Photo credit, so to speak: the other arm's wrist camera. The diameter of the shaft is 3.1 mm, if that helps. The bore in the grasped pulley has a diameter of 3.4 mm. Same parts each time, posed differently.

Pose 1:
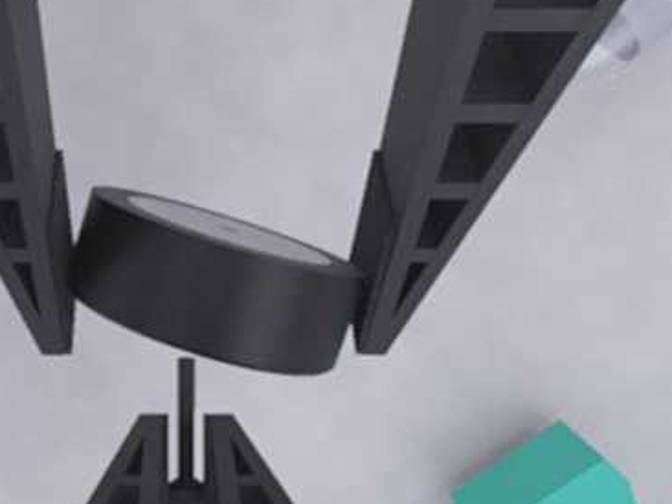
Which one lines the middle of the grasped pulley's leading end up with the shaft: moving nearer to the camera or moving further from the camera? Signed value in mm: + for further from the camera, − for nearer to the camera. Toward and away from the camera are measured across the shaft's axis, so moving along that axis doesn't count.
2.5
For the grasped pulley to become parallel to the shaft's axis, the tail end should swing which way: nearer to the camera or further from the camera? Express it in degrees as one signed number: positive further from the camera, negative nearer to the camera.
0
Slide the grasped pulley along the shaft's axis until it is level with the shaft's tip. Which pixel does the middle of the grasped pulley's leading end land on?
[199, 362]

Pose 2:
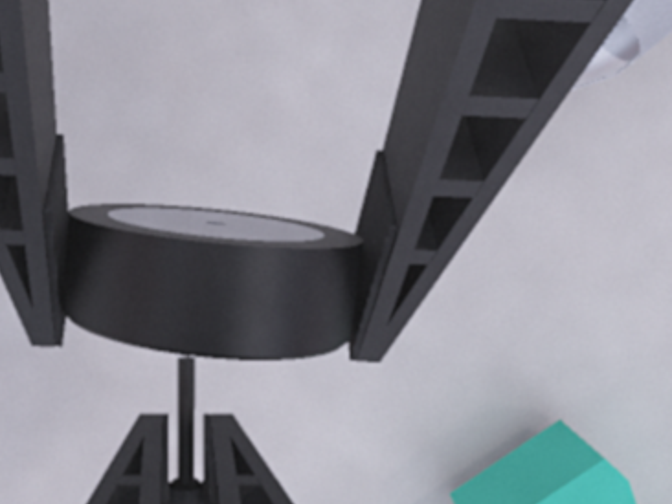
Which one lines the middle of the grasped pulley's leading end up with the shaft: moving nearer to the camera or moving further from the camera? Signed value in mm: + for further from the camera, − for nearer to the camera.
5.4
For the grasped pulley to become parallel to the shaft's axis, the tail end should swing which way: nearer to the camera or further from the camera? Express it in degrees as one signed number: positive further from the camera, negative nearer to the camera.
1
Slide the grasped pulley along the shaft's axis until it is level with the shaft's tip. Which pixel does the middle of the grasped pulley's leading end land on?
[204, 367]

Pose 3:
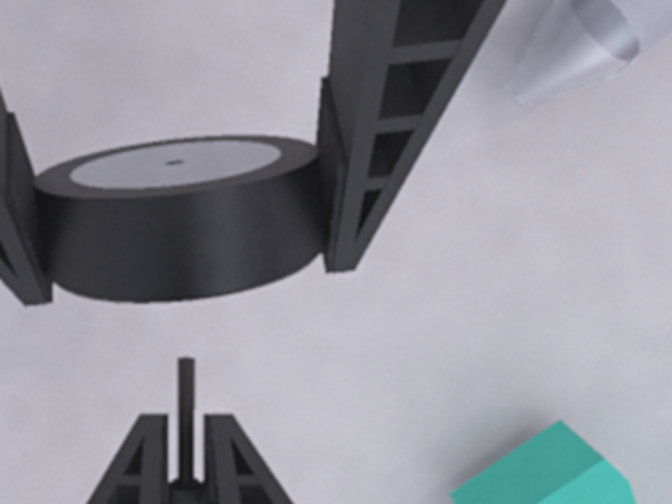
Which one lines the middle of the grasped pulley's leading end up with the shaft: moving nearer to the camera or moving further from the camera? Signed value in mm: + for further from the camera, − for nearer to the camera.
-2.9
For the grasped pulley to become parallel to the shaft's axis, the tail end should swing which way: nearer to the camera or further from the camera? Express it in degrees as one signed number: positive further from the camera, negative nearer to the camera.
9
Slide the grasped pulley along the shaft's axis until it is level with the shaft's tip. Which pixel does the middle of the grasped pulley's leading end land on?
[185, 354]

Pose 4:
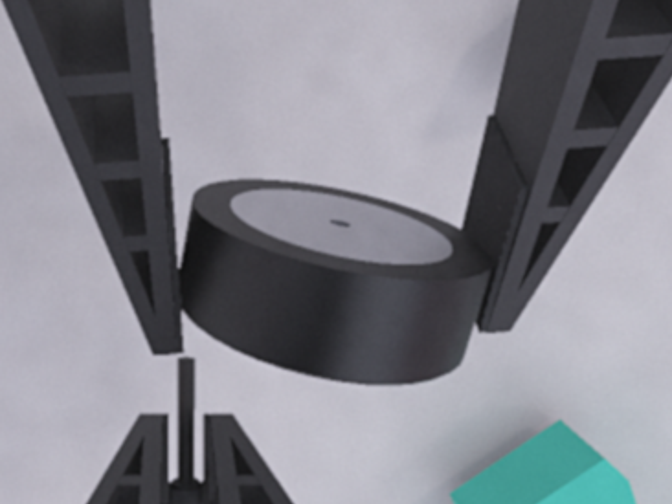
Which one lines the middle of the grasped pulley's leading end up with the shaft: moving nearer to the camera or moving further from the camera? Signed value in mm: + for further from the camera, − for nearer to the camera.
5.2
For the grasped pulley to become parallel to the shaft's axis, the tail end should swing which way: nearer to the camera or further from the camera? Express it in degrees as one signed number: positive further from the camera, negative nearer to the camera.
10
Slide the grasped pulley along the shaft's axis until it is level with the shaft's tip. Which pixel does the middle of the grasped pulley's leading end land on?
[315, 369]

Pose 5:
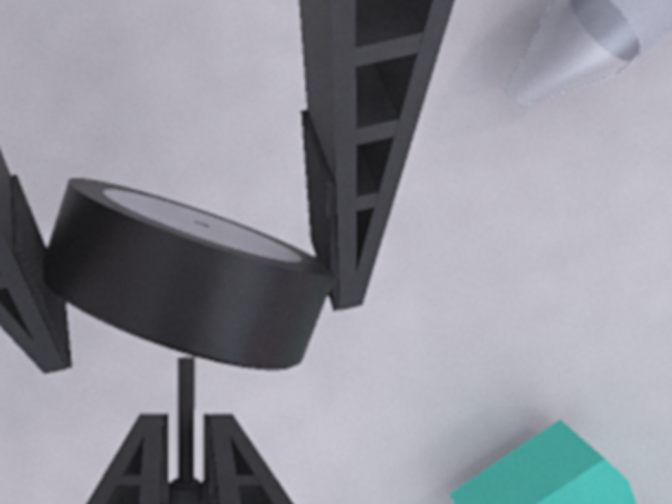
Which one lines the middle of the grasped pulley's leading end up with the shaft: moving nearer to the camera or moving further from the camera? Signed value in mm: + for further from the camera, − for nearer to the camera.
-0.8
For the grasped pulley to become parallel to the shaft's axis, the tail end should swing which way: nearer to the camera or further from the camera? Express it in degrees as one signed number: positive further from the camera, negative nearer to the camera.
1
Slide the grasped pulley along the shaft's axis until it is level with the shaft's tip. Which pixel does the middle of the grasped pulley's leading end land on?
[170, 357]

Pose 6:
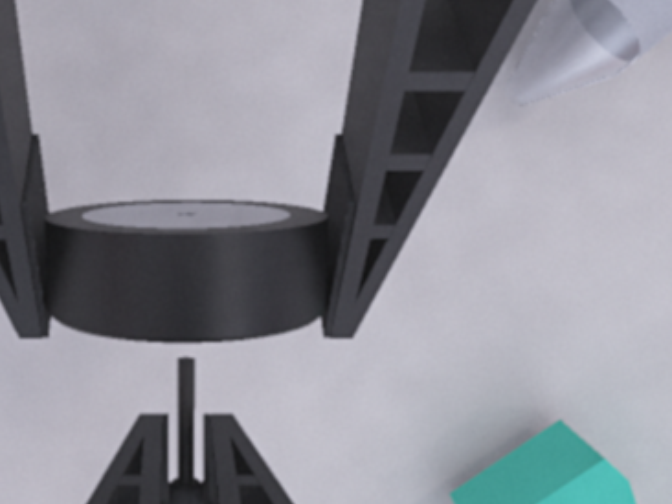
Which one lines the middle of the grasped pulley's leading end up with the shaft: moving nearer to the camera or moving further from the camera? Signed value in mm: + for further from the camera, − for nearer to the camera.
-1.9
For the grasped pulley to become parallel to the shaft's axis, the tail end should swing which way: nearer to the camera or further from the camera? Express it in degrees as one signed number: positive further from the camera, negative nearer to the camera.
1
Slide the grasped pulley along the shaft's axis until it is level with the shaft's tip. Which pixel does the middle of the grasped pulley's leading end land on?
[186, 356]

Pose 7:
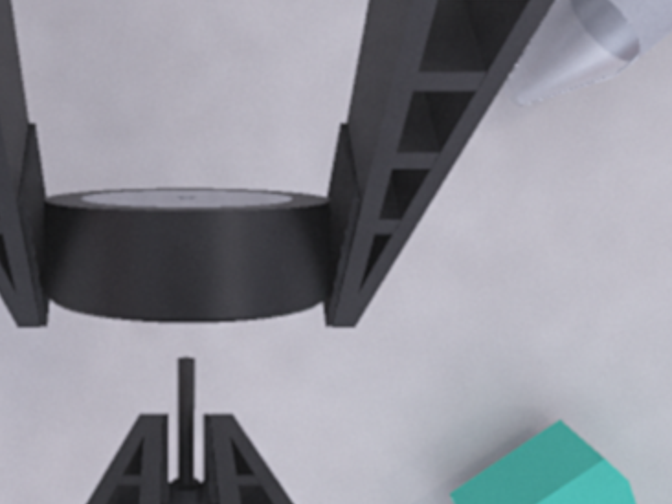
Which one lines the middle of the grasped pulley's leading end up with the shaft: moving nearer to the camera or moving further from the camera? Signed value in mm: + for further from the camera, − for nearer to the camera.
0.0
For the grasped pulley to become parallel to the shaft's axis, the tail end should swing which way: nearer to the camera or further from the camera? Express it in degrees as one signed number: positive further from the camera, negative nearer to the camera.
0
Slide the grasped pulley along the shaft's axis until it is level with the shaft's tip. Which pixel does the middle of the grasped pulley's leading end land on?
[186, 358]

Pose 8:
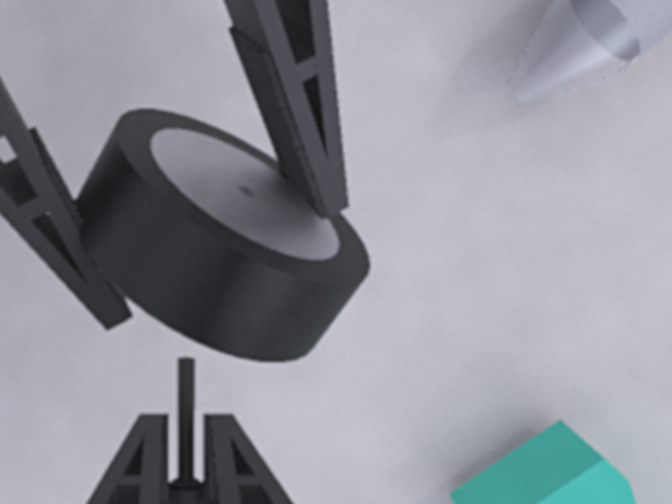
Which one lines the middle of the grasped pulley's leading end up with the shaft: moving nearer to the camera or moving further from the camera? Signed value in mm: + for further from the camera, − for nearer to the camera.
-0.5
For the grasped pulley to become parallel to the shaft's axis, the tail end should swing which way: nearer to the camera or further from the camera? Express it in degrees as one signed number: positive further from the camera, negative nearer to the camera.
20
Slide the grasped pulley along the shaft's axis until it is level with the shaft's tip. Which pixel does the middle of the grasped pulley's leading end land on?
[196, 358]
